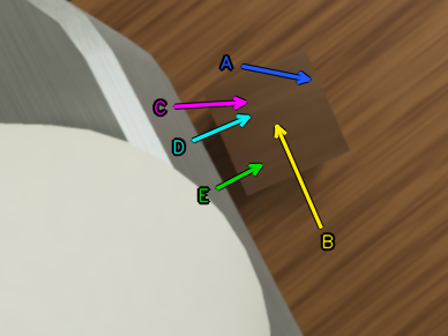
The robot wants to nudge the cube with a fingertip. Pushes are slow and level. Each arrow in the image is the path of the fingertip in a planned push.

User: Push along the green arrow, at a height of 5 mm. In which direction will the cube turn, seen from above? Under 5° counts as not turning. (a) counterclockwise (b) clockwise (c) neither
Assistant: a
